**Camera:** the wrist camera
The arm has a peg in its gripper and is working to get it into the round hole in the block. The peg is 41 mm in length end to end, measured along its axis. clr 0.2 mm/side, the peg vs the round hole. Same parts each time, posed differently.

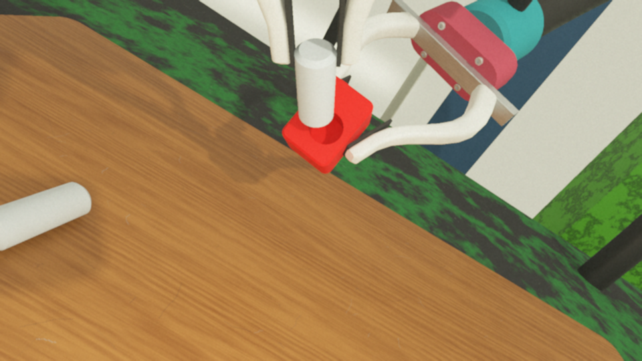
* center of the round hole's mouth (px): [326, 127]

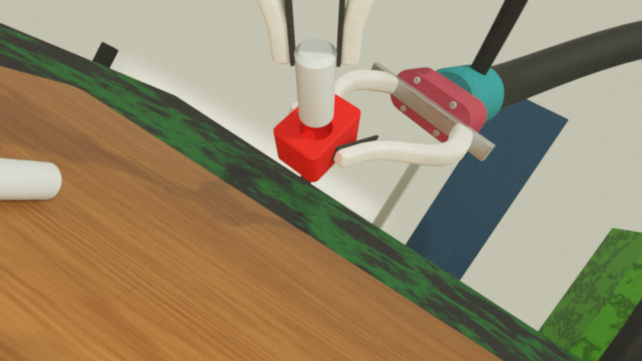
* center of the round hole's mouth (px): [316, 126]

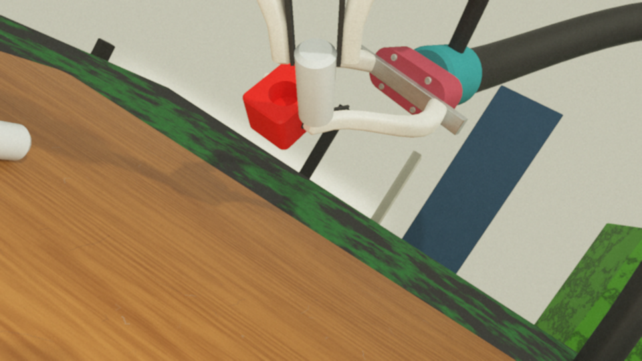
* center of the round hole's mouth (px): [284, 93]

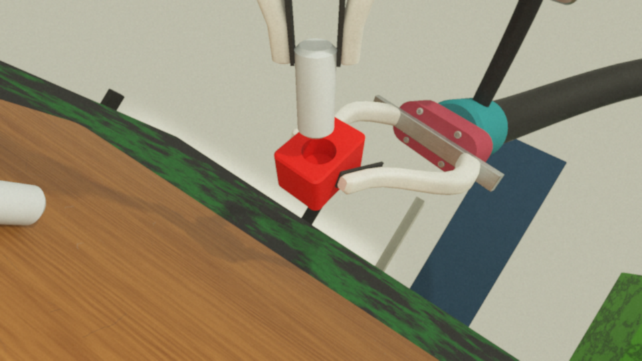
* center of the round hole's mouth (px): [318, 150]
